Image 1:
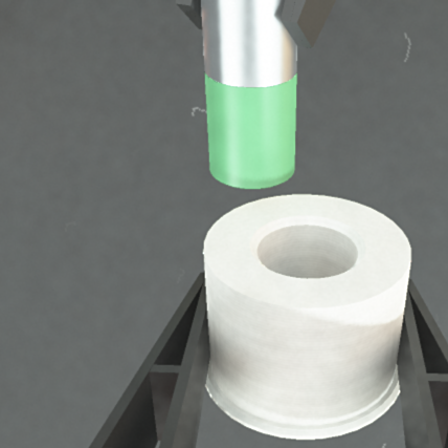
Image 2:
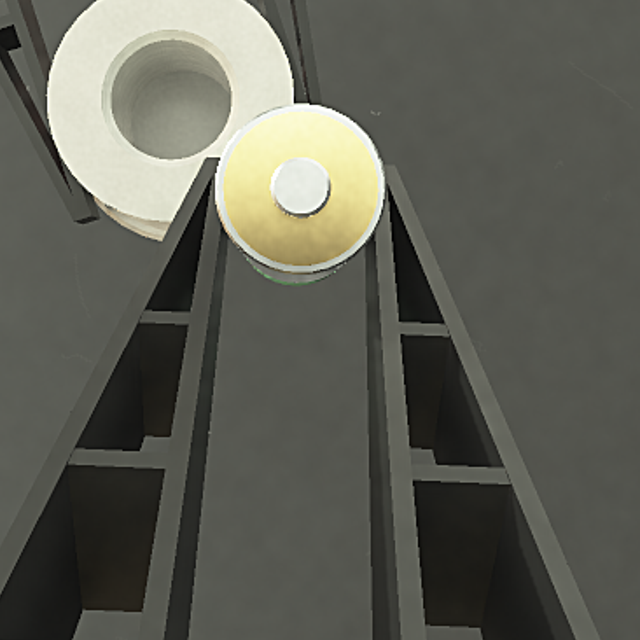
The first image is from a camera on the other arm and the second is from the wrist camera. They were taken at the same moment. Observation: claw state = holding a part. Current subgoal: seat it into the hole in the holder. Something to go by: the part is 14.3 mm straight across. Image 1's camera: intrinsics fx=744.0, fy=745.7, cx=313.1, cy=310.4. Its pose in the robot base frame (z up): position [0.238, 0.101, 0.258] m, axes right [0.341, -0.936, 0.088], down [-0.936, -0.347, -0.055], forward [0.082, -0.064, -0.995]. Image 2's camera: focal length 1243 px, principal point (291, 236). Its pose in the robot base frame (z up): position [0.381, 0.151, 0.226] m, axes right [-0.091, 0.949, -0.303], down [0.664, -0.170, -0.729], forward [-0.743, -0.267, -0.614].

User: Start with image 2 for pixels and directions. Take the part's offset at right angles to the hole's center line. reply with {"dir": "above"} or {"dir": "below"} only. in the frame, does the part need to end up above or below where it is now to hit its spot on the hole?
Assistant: {"dir": "above"}
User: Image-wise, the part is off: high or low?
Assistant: Low
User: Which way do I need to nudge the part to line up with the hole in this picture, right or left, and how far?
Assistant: Left, 15.7 mm
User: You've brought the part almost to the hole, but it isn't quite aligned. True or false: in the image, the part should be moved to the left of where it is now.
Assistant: True
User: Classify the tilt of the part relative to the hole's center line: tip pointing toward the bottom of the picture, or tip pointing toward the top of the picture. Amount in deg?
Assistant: 0 degrees
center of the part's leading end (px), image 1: (252, 170)
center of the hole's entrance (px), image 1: (307, 245)
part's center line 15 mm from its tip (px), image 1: (251, 83)
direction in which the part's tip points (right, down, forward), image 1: [-0.04, 0.79, 0.61]
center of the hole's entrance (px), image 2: (170, 98)
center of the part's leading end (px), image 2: (296, 227)
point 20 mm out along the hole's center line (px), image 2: (153, 67)
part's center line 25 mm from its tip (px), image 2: (298, 211)
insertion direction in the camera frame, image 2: [0.00, 0.06, 1.00]
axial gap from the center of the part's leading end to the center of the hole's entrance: 1.5 mm
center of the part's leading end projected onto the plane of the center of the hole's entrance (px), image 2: (296, 228)
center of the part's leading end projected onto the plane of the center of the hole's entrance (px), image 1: (252, 178)
